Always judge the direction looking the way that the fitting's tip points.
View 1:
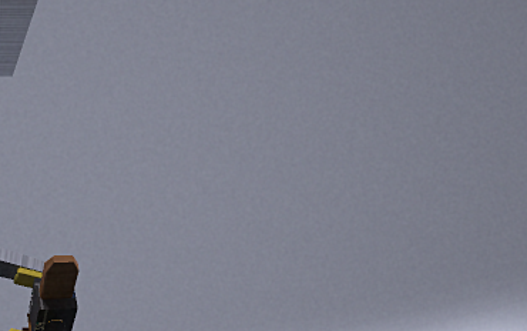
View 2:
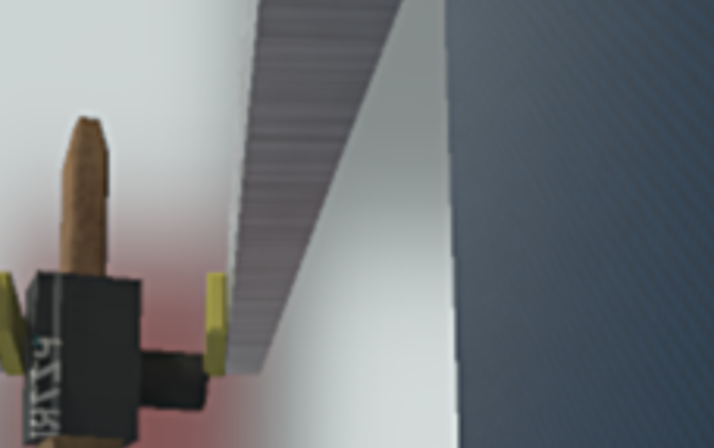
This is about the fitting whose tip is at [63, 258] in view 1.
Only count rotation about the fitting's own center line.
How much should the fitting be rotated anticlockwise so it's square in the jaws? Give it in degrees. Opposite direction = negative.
12.4
